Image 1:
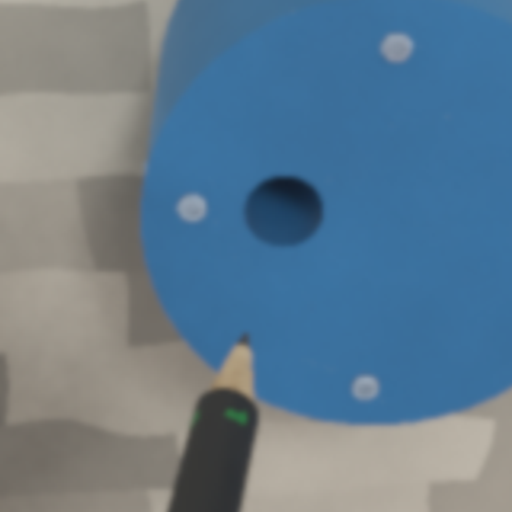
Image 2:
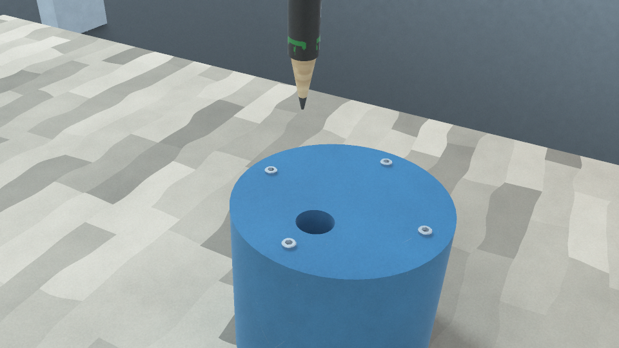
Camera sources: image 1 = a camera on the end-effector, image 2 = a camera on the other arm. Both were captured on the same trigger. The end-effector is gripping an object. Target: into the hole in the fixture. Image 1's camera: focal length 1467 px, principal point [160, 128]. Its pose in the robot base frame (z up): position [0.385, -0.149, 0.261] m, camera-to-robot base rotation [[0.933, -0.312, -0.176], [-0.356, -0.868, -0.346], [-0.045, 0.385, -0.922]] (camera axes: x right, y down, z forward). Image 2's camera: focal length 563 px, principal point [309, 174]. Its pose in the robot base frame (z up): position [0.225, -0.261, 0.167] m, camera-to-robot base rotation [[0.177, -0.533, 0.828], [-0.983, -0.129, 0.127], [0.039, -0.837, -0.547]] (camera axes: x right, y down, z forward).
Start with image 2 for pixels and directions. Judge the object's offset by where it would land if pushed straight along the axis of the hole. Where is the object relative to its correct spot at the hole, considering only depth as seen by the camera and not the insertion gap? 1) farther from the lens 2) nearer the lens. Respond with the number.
2

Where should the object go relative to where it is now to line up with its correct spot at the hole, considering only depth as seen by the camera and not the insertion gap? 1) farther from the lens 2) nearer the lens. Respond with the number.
1

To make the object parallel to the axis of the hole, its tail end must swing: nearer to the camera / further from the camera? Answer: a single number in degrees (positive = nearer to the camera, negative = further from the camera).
-9

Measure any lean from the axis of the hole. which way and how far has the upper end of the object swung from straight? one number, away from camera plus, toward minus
-9°
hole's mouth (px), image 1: [283, 211]
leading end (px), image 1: [245, 334]
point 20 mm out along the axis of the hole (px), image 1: [288, 275]
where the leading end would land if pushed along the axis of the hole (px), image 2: [298, 229]

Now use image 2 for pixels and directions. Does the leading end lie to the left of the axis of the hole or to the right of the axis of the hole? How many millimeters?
5.0 mm left

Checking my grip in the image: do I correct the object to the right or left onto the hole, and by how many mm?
Right, 5.0 mm
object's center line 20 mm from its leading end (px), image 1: [222, 434]
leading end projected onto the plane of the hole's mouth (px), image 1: [243, 197]
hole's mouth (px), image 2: [315, 221]
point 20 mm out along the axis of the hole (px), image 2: [318, 166]
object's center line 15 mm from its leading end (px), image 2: [303, 57]
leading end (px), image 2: [302, 108]

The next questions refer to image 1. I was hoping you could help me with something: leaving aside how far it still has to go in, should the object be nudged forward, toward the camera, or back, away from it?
back

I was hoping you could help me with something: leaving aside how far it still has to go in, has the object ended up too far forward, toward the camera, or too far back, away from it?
forward
